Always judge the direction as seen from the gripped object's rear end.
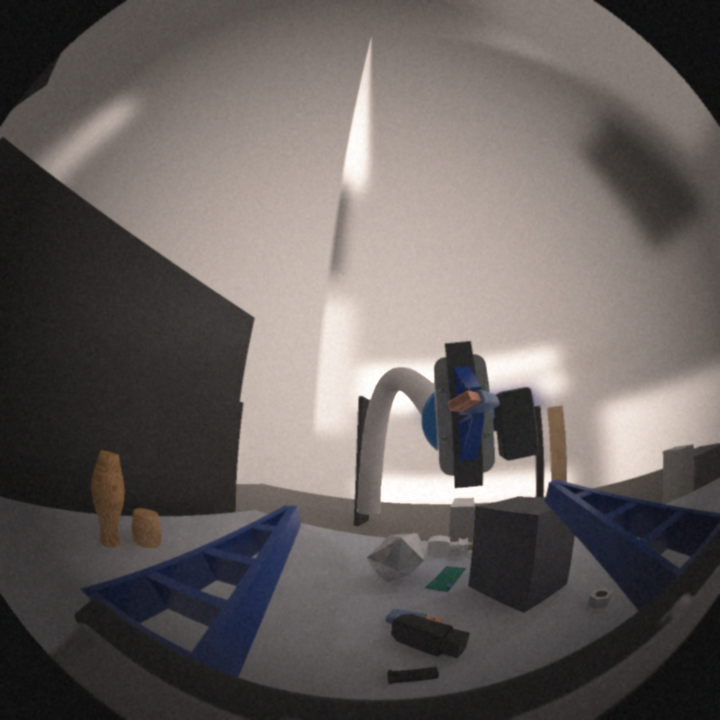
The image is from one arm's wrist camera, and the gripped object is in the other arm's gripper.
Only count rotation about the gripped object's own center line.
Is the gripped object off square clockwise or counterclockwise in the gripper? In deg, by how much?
Clockwise, 18°
